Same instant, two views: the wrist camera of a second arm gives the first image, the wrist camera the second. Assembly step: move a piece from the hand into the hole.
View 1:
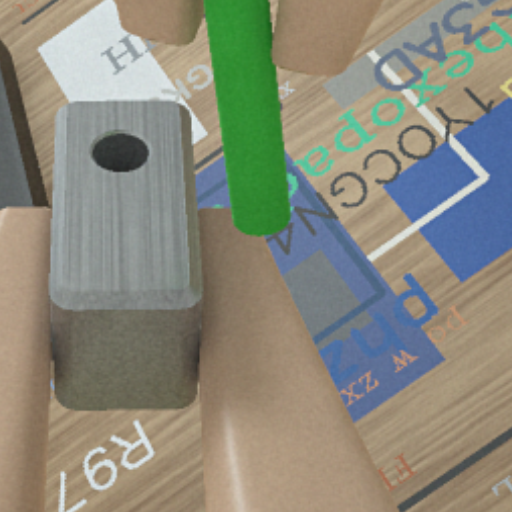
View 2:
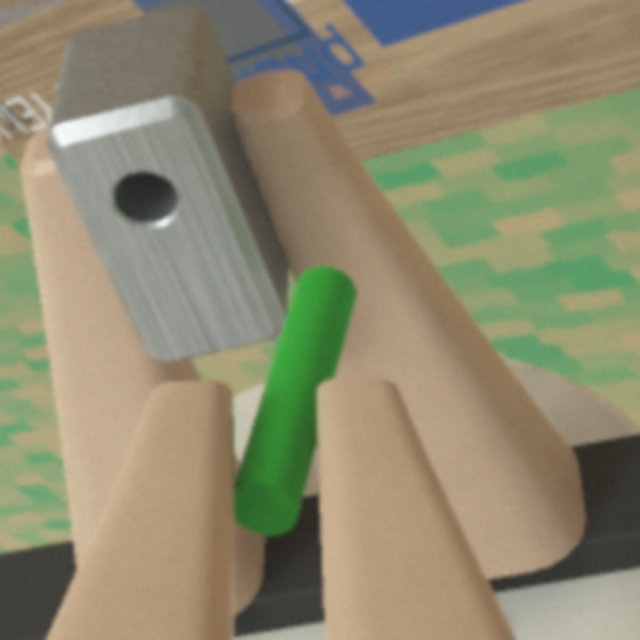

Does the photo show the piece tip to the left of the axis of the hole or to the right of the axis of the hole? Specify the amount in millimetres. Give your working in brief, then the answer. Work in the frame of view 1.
Leading end at [261, 216], hole at [120, 150]
Gap along the axis ≈ 3.0 mm
Pushed straight in, it lands at [259, 237]
Its miss has a component of 142.3 px to the right
Scale that way ≈ 9.51 px/mm
Offset = 142.3 / 9.51 = 15.0 mm
Answer: 15.0 mm right

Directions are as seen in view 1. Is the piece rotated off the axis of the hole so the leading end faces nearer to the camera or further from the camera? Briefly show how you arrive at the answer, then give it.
If it were straight, the piece would be seen about 45° from end-on
It's seen about 50° from end-on
Its tail end leans 50 - 45 = 5° further from the camera, so its leading end points nearer to the camera
Answer: nearer

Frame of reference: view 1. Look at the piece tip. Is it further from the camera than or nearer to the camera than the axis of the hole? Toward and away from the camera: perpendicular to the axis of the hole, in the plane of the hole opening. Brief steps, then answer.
View 1: leading end at [261, 216], hole at [120, 150]
View 2: leading end at [326, 290], hole at [145, 200]
Let g be the gap along the axis, d the offset away from view 1's camera, and s the offset to the right in view 1
s ≈ 15.0 mm
In view 1 it looks -6.7 mm out along the axis: 0.73 g + 0.68 d - 0.05 s = -6.7
In view 2 it looks 6.2 mm out along the axis: 0.61 g - 0.73 d - 0.3 s = 6.2
Solving: g = 3.1 mm, d = -12.1 mm
Answer: nearer
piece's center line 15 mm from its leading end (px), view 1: [247, 95]
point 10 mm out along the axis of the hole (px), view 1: [120, 79]
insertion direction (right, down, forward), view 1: [0.00, 0.75, 0.67]
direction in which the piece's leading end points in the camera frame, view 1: [0.15, 0.80, 0.59]
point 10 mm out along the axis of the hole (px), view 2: [136, 266]
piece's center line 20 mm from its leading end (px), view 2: [287, 426]
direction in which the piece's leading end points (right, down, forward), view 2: [0.21, -0.59, 0.78]
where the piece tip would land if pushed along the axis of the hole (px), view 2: [327, 270]
